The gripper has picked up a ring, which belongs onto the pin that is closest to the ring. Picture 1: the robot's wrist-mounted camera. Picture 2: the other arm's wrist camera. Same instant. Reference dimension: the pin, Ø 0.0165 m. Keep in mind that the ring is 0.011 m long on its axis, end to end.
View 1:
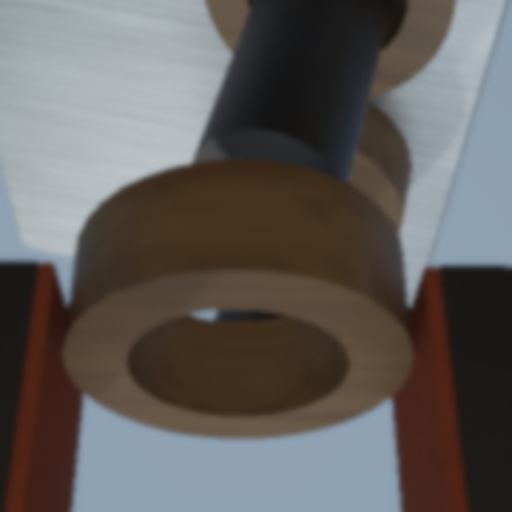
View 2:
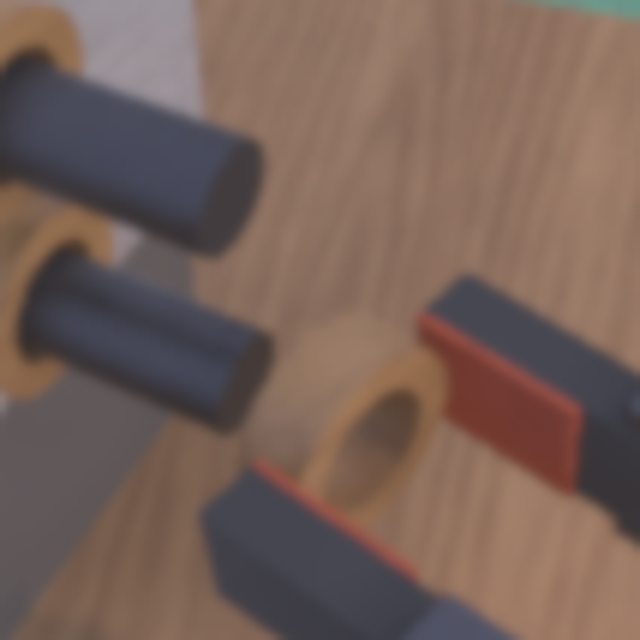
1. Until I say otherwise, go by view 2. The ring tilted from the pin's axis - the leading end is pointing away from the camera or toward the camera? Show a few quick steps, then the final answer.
If it were straight, the ring would be seen about 73° from end-on
It's seen about 62° from end-on
Its rear end leans 73 - 62 = 11° toward the camera, so its leading end points away from the camera
Final answer: away
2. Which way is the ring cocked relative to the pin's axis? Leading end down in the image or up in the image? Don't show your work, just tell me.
up
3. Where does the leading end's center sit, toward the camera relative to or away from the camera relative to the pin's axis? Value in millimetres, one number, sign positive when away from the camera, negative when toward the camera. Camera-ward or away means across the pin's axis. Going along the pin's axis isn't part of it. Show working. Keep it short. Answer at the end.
View 2: leading end at (312, 411), pin at (247, 384)
View 1: leading end at (239, 267), pin at (265, 191)
Let g be the gap along the axis, d the offset away from view 2's camera, and s the offset downward in view 2
s ≈ -0.1 mm
In view 2 it looks 10.1 mm out along the axis: 0.94 g + 0.34 d = 10.1
In view 1 it looks 7.7 mm out along the axis: 0.73 g - 0.5 d - 0.46 s = 7.7
Solving: g = 10.7 mm, d = 0.2 mm
Final answer: +0.2
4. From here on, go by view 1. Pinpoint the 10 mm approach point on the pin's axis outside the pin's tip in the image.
(242, 263)
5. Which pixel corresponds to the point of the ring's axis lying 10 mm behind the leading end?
(238, 356)
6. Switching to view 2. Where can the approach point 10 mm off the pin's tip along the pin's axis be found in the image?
(308, 410)
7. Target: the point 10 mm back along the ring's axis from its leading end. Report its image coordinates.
(366, 447)
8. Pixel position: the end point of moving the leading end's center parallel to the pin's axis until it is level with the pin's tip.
(247, 383)
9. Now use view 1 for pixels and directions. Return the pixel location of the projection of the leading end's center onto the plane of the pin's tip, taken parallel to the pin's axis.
(263, 190)
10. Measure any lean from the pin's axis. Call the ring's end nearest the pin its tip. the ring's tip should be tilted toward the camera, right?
no
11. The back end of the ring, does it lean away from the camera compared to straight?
Yes
